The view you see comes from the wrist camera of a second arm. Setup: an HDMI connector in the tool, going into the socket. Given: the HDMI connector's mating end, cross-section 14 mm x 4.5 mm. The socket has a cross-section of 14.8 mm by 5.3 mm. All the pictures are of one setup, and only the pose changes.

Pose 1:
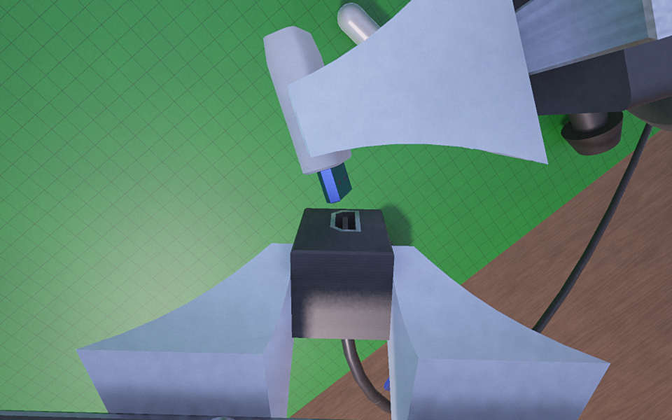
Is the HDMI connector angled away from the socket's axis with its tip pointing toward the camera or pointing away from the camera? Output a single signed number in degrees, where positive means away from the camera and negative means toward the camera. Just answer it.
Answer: -6.0
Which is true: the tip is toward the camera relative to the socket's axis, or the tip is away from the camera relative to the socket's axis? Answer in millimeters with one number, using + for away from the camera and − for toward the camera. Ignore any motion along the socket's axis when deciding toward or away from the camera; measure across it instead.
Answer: 5
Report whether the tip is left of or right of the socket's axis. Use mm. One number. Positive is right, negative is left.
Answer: -2
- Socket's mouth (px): [345, 220]
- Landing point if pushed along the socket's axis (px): [338, 214]

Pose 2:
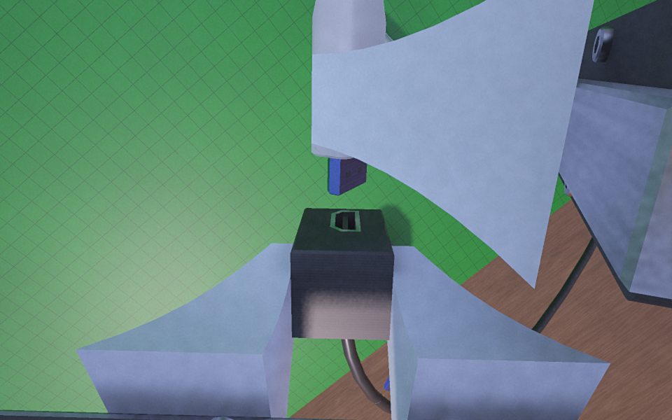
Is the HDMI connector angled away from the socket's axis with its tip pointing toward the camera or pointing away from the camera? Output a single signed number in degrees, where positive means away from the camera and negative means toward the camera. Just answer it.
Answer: 1.9
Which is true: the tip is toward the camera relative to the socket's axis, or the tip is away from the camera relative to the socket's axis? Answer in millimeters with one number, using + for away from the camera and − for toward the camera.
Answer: -5
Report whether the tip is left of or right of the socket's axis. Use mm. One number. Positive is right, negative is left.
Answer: 0
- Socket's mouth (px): [345, 220]
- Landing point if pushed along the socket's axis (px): [344, 226]

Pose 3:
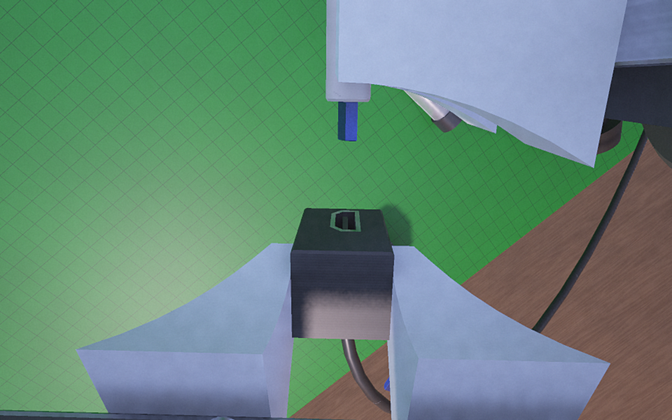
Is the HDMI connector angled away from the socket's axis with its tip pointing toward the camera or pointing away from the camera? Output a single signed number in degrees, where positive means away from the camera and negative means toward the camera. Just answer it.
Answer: 0.0
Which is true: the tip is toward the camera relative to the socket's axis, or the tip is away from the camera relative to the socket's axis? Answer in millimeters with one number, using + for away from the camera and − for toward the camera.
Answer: 0
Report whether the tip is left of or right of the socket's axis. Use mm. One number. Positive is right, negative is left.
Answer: 0
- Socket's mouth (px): [345, 220]
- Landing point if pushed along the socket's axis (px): [345, 220]

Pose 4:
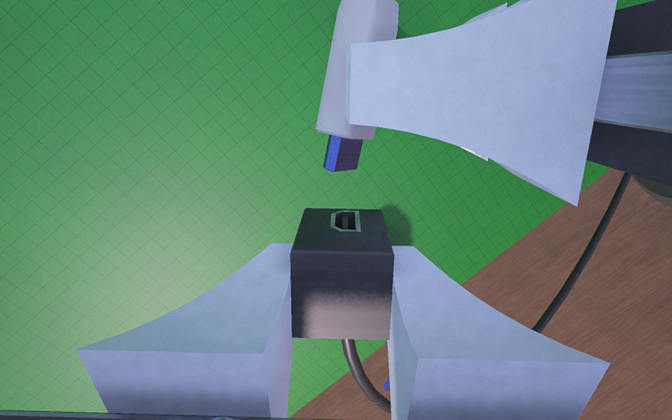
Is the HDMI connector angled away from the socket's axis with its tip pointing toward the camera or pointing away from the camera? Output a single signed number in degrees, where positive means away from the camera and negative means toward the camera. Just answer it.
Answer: -3.1
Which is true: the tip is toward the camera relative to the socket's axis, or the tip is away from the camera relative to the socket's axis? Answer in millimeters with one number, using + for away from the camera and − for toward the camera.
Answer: 6
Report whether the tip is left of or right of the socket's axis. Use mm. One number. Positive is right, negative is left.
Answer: -2
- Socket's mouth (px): [345, 220]
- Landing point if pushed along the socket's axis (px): [338, 213]

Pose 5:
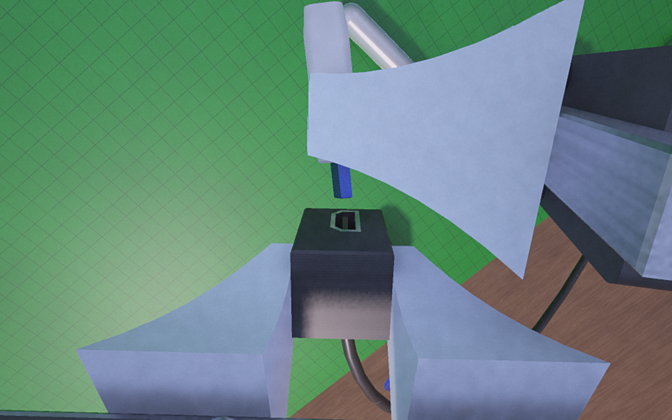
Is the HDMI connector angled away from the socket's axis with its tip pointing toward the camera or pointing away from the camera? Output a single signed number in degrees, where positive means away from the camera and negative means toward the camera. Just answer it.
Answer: -5.8
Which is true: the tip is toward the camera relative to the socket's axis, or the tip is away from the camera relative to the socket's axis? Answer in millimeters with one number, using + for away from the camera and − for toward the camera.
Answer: -1
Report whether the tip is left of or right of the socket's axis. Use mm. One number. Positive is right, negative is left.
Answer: -1
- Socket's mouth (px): [345, 220]
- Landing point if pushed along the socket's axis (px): [342, 222]

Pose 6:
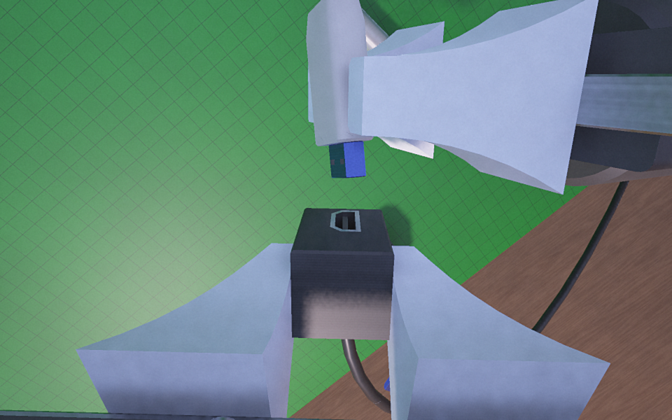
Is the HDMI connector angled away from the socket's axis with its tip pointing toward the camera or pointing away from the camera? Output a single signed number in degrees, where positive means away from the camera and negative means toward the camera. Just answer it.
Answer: -10.4
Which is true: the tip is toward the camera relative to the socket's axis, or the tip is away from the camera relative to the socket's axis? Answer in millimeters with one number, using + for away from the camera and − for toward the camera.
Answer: 4
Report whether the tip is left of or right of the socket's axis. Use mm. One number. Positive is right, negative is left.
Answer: 0
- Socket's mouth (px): [345, 220]
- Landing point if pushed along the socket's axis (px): [345, 215]

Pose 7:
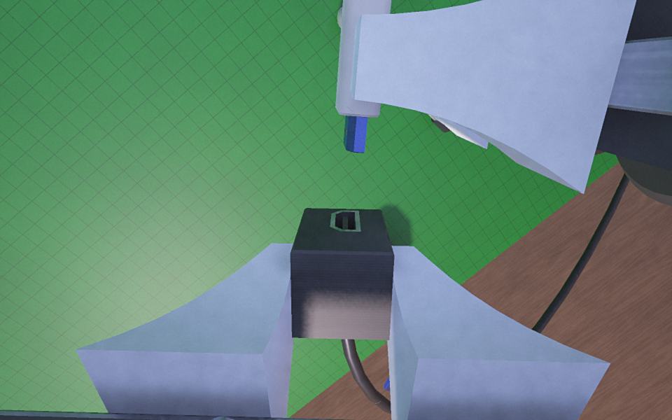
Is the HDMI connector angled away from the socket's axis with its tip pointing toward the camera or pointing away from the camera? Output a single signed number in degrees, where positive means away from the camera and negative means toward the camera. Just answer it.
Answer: 1.0
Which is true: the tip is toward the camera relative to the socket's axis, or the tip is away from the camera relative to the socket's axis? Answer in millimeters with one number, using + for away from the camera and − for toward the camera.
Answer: 5
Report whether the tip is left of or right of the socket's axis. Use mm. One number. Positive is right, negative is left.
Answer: 2
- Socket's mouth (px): [345, 220]
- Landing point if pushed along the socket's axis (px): [351, 214]

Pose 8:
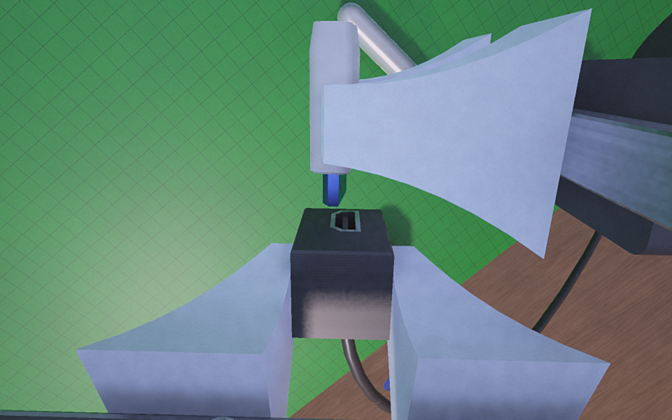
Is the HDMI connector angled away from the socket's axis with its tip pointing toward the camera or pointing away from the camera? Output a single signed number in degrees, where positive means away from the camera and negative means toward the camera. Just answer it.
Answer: 1.5
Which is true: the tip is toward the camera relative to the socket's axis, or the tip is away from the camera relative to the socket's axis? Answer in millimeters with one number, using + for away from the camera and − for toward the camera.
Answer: 5
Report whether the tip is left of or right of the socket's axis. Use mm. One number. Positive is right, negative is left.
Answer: -3
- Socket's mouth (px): [345, 220]
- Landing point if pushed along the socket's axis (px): [334, 214]
